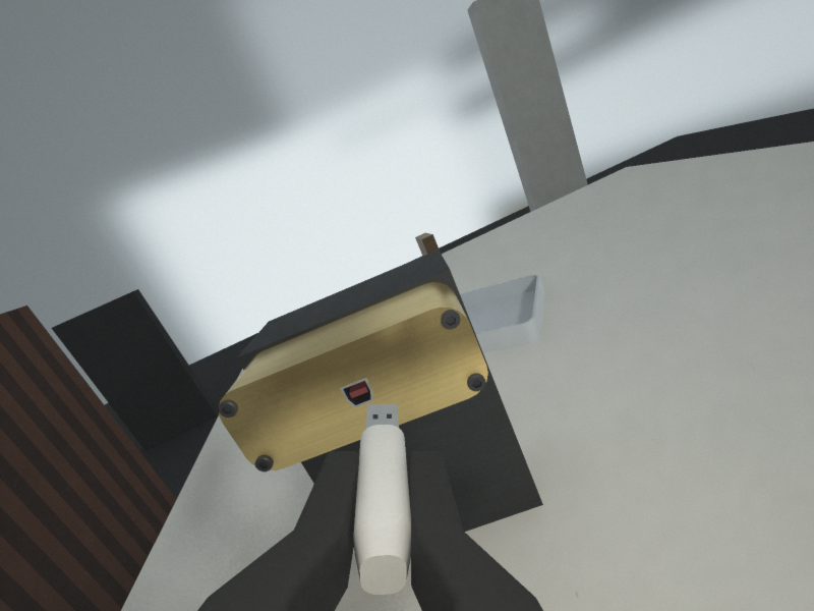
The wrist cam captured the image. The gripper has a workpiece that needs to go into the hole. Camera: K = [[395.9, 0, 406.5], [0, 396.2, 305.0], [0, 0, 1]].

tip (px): (382, 415)
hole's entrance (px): (358, 393)
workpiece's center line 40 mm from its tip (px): (383, 550)
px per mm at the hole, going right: 2.8
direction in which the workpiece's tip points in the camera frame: [-0.06, -0.34, 0.94]
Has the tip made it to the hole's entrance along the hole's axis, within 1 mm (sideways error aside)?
no
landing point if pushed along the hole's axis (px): (385, 365)
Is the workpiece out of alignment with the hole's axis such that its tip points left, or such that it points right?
left
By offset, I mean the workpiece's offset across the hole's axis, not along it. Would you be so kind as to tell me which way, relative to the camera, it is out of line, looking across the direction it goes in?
Toward the camera
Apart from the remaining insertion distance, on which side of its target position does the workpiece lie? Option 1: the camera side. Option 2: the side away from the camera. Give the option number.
1
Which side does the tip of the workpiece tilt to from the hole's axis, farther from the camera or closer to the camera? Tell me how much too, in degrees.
closer, 2°
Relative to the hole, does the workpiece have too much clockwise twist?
Yes.
